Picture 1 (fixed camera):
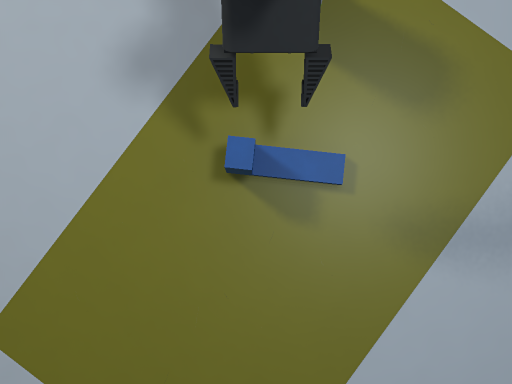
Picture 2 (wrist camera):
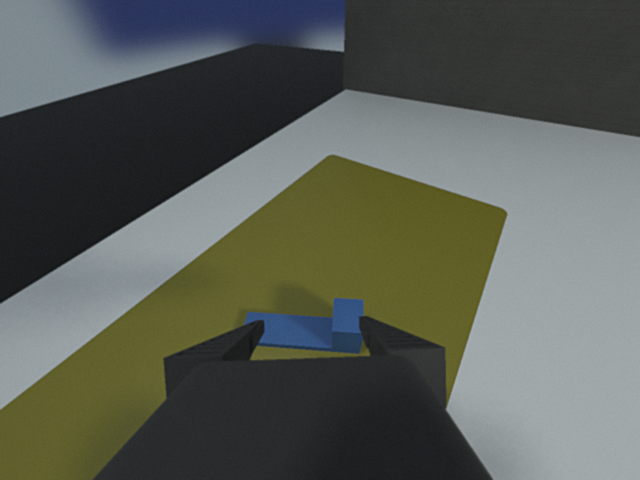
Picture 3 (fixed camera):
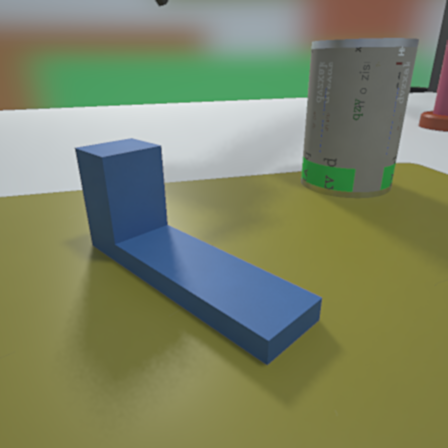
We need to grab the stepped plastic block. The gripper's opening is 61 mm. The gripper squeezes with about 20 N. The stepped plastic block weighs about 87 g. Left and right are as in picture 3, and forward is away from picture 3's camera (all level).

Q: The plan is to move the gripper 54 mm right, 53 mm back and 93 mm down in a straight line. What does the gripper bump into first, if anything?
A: Nothing
